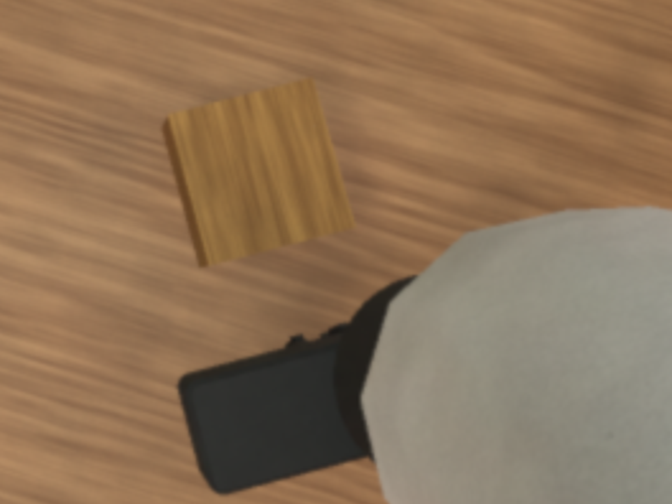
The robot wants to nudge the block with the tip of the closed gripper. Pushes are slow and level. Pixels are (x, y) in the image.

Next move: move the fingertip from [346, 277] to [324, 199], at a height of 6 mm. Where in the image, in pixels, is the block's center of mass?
[254, 175]

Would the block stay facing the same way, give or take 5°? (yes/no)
no
